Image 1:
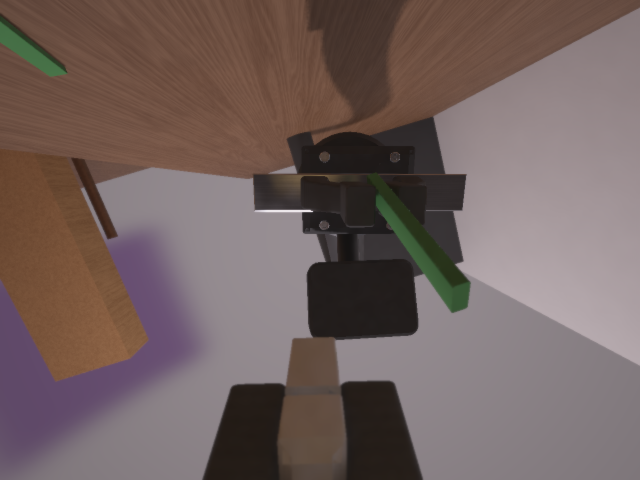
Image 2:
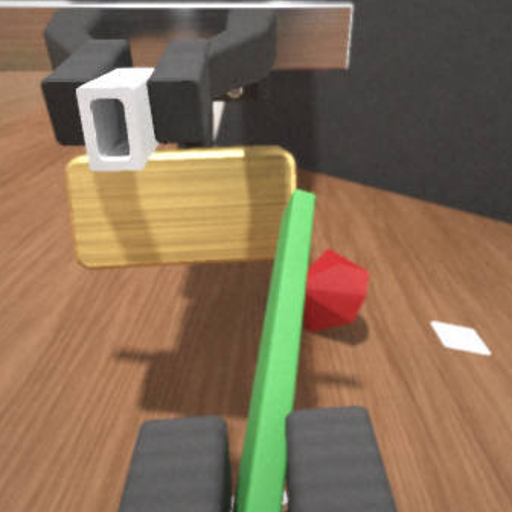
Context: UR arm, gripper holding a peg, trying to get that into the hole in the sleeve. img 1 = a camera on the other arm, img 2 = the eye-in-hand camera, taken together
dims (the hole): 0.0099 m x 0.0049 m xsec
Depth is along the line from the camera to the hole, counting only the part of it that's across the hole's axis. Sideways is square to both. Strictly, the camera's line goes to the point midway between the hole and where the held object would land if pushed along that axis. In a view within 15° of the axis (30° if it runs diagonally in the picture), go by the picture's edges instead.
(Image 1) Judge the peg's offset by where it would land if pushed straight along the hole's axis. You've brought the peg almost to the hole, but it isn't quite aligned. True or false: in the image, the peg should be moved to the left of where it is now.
True
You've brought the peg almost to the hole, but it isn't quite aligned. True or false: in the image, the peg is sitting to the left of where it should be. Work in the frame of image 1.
False
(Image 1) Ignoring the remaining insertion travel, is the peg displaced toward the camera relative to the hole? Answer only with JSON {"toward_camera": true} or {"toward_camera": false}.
{"toward_camera": true}
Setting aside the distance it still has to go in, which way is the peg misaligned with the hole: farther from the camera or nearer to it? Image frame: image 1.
Nearer
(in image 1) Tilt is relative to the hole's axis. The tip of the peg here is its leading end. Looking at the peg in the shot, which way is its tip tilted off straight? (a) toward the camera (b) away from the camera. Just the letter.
b
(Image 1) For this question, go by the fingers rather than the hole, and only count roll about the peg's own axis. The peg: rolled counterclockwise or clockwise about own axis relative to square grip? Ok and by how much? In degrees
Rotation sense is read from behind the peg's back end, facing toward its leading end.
14° clockwise
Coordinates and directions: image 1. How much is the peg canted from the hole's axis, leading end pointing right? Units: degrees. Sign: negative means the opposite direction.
1
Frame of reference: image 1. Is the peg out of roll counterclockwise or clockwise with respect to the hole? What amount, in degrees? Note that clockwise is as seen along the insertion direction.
16° clockwise
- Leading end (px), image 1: (460, 298)
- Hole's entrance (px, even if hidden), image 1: (314, 367)
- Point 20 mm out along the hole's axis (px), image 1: (314, 318)
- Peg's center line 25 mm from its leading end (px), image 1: (406, 228)
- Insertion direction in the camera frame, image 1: [0.02, 0.22, -0.97]
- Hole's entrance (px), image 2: (110, 130)
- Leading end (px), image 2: (297, 208)
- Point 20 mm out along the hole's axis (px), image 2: (62, 173)
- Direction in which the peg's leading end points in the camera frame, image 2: [0.12, -0.72, 0.68]
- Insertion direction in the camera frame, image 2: [-0.07, -0.39, 0.92]
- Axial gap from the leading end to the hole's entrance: 2 mm
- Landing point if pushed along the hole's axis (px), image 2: (296, 203)
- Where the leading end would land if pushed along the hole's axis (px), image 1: (465, 302)
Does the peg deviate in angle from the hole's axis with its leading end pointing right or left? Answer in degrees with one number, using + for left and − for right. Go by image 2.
-4
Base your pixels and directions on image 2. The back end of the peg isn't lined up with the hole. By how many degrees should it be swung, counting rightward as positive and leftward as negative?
+4°
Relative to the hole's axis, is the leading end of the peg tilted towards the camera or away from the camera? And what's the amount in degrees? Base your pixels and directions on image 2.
26° towards
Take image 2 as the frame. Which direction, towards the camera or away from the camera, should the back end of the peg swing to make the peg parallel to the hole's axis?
Towards
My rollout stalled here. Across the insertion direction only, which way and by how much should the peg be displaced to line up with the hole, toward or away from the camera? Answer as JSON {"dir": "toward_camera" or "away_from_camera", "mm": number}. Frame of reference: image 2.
{"dir": "toward_camera", "mm": 4}
